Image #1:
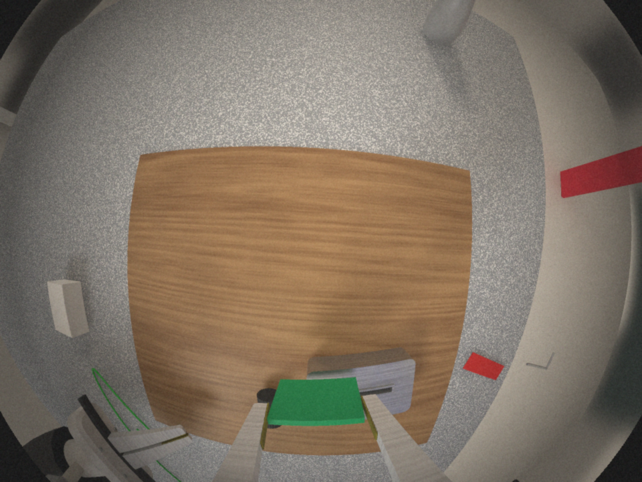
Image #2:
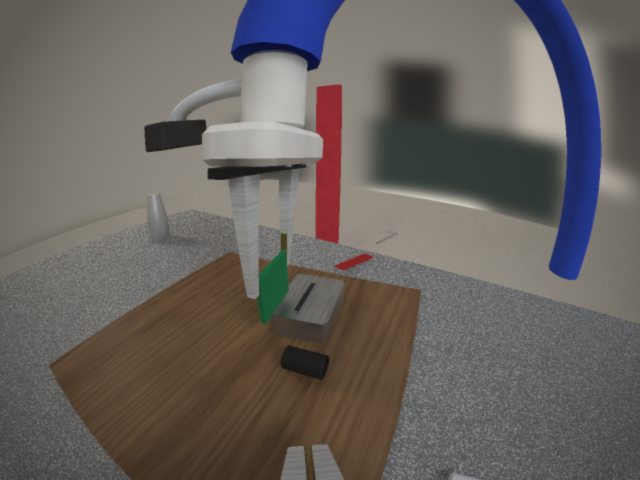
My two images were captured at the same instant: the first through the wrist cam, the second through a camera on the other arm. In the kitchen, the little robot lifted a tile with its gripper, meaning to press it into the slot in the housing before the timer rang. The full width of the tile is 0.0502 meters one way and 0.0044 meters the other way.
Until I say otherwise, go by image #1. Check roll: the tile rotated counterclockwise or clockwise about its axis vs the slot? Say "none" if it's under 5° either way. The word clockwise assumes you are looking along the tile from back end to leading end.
none

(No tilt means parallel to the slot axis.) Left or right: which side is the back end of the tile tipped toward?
Left

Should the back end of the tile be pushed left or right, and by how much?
Right, 3°

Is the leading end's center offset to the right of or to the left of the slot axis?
left

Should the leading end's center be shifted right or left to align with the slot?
right

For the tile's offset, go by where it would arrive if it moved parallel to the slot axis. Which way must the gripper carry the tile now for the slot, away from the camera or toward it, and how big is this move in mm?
Away from the camera, 20.4 mm.

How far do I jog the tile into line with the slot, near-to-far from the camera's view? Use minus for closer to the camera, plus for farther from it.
+20.4 mm
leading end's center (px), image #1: (317, 381)
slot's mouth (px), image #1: (358, 394)
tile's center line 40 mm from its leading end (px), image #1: (315, 421)
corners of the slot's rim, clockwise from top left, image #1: (322, 395), (392, 386), (391, 391), (322, 400)
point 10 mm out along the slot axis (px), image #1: (360, 403)
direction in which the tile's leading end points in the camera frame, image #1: [0.01, 0.03, 1.00]
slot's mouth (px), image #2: (305, 295)
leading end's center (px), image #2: (276, 305)
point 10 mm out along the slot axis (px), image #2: (305, 286)
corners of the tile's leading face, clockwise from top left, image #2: (284, 289), (289, 290), (266, 324), (261, 323)
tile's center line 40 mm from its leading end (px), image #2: (271, 265)
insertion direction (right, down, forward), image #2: [-0.01, 0.92, 0.39]
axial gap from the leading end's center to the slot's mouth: 2.8 mm
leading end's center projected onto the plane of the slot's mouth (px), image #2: (276, 308)
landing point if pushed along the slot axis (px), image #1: (317, 379)
